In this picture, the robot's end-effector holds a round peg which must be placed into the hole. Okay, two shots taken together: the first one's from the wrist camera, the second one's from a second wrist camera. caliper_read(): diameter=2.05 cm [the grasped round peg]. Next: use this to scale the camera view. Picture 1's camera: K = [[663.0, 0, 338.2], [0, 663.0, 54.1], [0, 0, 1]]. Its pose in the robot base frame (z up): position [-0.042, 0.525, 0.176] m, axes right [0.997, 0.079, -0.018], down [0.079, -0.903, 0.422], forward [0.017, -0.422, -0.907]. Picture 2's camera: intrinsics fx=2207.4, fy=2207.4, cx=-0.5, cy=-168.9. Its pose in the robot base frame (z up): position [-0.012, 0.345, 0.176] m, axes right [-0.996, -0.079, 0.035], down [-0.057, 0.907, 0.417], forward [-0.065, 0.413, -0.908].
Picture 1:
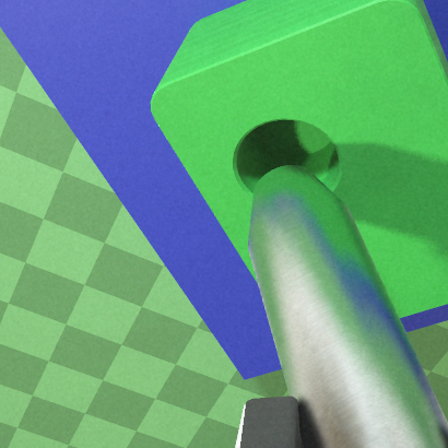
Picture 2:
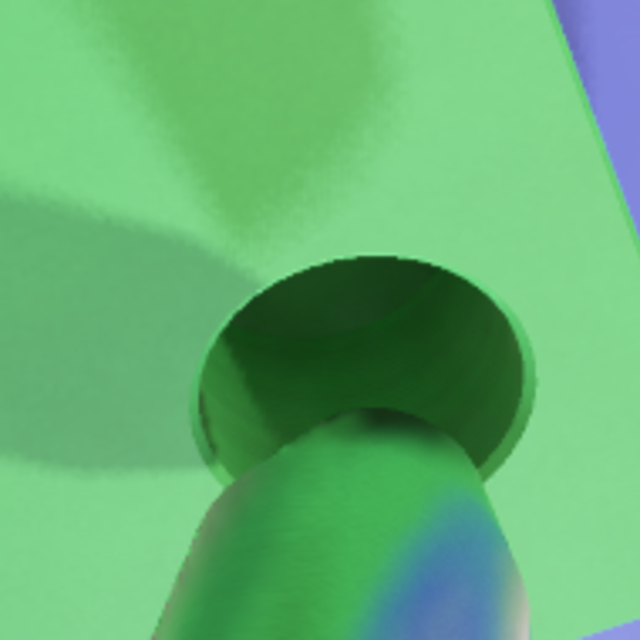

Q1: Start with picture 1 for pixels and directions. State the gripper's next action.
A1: Tilt the round peg's back end 21° left and 7° to the near side, pivoting on its tip. Shift the round peg 1 mm to the far side. Then push it straight in.
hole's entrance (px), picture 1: [287, 166]
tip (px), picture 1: [284, 188]
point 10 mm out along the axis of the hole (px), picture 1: [283, 194]
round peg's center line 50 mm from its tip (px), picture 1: [373, 428]
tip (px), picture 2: [385, 498]
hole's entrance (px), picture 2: [362, 397]
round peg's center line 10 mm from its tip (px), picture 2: [361, 583]
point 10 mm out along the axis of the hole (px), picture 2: [391, 498]
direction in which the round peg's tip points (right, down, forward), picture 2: [0.31, -0.24, 0.92]
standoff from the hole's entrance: 9 mm
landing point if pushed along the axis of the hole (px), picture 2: [359, 406]
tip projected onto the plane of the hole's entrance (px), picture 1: [288, 163]
